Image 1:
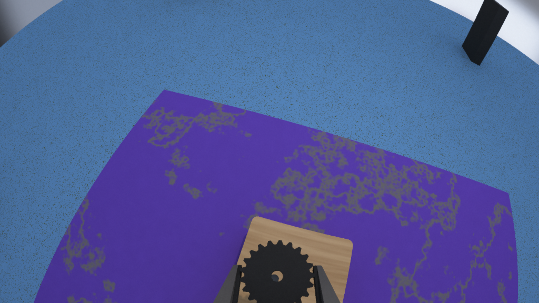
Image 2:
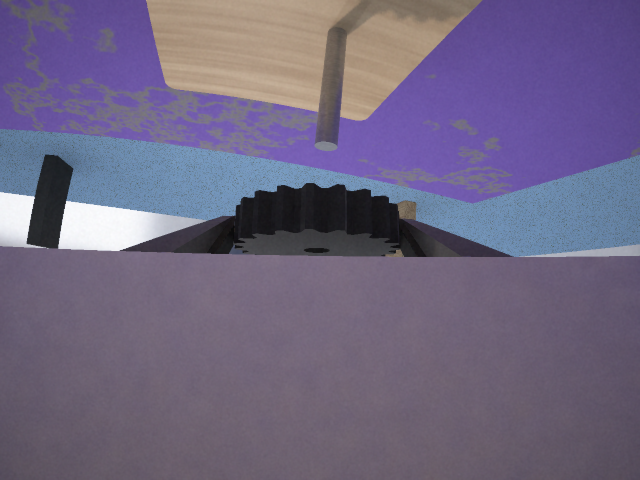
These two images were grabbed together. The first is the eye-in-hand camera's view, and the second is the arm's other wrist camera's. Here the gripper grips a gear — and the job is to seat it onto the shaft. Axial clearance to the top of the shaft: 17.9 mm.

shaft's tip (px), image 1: (274, 278)
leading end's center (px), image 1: (277, 276)
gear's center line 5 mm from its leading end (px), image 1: (277, 276)
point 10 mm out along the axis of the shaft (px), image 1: (275, 277)
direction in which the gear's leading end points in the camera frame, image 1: [0.02, 0.51, 0.86]
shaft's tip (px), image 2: (325, 146)
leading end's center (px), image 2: (317, 214)
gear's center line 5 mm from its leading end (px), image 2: (317, 234)
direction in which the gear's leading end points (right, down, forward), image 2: [0.01, -0.97, 0.22]
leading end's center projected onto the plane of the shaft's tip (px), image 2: (324, 145)
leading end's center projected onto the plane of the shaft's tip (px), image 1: (274, 279)

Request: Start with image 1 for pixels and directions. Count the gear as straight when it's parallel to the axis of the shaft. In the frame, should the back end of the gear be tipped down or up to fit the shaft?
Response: up

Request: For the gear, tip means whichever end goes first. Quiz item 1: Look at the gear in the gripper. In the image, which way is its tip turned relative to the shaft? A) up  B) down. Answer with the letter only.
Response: A

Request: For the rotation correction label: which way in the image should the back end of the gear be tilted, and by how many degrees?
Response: Right, 4.8°

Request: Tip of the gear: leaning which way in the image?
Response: Right

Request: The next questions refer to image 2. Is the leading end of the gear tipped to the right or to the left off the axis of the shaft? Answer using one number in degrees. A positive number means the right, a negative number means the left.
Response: -4.6
